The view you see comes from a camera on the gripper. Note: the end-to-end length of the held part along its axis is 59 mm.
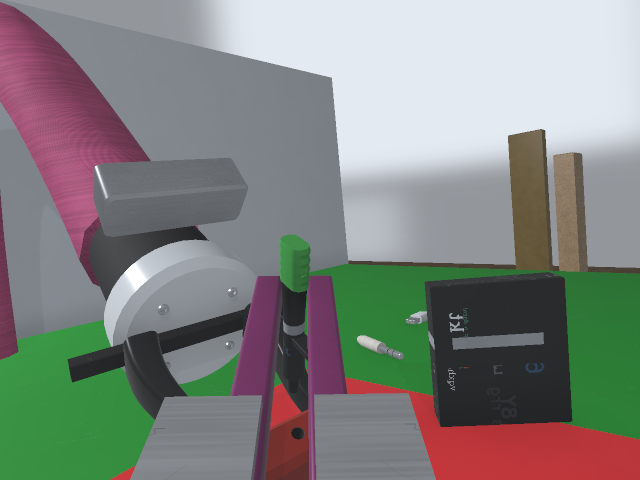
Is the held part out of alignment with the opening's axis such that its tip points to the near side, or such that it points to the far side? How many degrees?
far side, 1°
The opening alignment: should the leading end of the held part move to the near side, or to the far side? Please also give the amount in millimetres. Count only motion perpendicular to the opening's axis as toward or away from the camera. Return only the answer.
near side, 8.6 mm
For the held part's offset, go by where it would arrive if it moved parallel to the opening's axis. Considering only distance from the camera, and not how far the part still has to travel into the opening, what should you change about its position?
Move it closer to the camera
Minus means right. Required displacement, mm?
-4.6 mm
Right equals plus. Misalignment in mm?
-4.6 mm
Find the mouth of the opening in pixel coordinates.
(298,433)
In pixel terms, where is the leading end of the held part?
(293,388)
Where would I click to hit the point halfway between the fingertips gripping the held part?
(294,285)
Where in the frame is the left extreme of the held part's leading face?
(287,388)
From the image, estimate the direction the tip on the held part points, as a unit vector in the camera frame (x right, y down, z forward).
[-0.04, 0.88, 0.47]
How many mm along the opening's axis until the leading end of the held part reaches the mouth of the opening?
11.0 mm
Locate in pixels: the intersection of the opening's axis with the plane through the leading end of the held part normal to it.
(302,411)
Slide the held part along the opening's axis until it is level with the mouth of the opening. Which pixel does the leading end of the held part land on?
(289,410)
